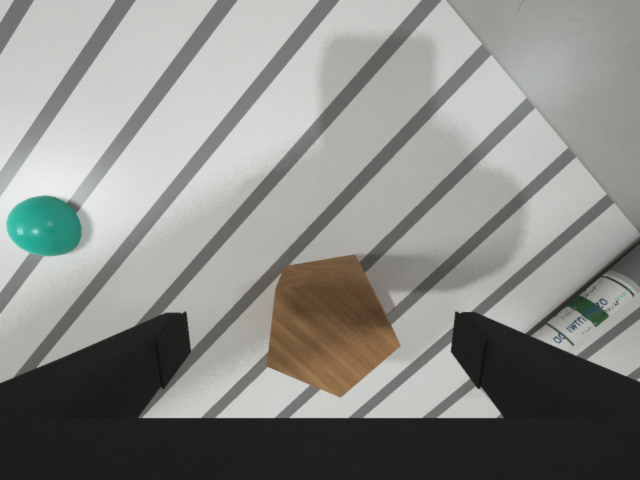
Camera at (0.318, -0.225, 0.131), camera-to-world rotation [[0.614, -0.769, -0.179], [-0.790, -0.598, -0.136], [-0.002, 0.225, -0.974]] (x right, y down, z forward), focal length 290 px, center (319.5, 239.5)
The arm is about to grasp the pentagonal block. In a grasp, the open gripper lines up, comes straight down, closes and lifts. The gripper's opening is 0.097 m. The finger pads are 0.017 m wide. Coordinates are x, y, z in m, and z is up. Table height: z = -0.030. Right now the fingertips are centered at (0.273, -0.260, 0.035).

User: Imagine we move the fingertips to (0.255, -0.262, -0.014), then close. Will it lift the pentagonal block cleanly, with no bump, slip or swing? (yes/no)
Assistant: yes

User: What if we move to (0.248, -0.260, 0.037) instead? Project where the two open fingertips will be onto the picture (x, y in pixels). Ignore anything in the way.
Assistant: (150, 382) and (409, 382)

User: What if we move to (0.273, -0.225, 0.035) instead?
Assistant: (106, 278) and (382, 277)
